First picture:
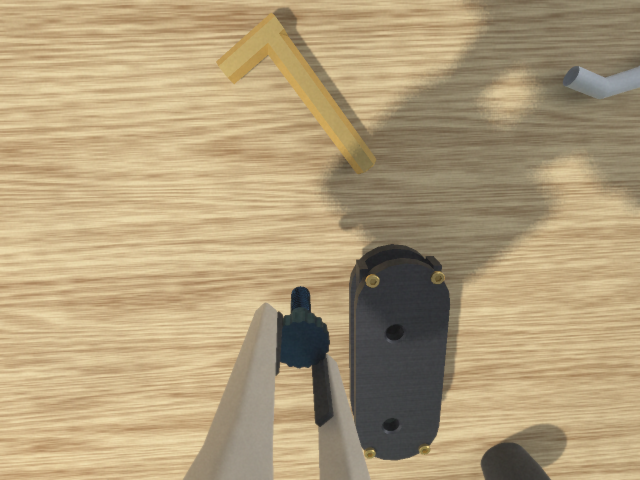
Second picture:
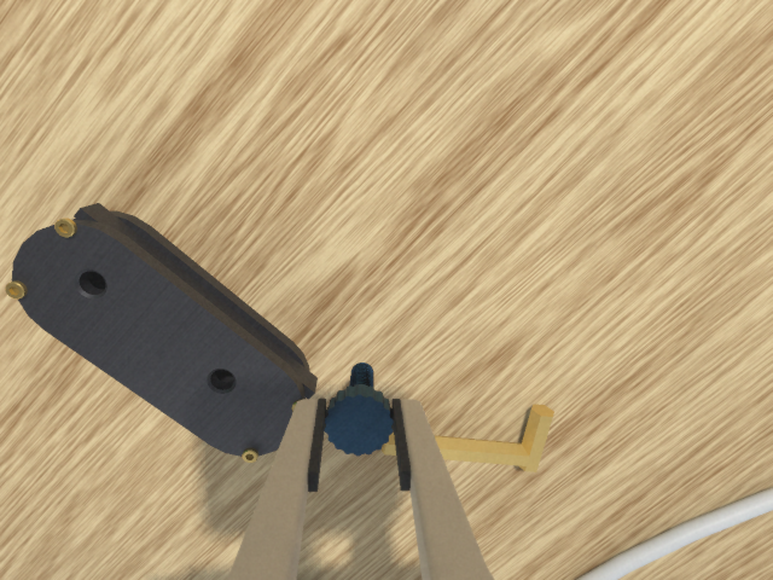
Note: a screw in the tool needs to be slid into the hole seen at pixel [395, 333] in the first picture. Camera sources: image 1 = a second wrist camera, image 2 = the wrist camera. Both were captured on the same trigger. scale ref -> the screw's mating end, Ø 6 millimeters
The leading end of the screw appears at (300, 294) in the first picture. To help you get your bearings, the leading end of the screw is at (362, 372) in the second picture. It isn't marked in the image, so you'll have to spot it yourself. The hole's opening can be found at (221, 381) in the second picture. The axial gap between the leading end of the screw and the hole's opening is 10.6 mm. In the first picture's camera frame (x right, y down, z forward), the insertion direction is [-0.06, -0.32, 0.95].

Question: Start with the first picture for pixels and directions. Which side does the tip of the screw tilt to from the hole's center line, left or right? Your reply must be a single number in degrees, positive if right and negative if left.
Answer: 1.2
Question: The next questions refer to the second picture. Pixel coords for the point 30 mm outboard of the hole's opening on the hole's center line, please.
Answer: (184, 450)
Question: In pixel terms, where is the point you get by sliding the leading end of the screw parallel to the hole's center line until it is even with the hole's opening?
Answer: (362, 353)
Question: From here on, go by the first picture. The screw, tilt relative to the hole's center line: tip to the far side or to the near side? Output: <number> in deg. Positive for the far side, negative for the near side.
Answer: -3.4
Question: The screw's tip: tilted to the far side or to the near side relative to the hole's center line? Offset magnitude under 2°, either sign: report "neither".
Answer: near side
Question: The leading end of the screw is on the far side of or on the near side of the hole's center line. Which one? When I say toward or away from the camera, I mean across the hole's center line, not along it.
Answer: near side
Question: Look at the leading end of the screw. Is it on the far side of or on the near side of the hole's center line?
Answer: near side
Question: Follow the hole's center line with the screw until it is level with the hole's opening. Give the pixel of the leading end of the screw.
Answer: (300, 279)
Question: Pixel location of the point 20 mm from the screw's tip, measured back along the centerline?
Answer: (301, 333)
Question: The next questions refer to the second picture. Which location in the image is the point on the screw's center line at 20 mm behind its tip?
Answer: (359, 413)
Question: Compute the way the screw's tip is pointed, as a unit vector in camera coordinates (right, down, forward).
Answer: [-0.02, -0.27, 0.96]
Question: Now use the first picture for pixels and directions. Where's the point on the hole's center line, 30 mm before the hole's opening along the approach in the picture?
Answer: (420, 392)
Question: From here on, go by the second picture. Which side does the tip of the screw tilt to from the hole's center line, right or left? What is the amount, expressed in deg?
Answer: right, 3.0°
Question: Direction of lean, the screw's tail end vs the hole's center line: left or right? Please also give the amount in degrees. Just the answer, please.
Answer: left, 3.0°
